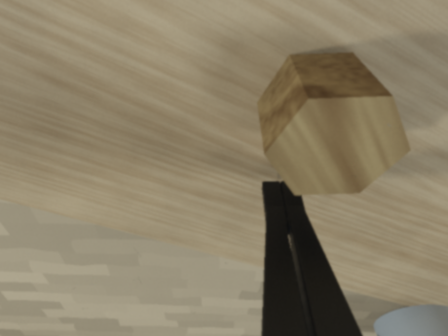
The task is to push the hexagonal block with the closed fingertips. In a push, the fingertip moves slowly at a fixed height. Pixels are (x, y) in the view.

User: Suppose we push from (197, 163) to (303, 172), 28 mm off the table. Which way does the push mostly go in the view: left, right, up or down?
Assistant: right

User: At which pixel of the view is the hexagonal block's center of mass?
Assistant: (324, 123)

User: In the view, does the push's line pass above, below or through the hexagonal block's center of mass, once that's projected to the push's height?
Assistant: Below it

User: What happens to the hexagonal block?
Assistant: It slides, and turns counterclockwise by about 25° (seen from above).
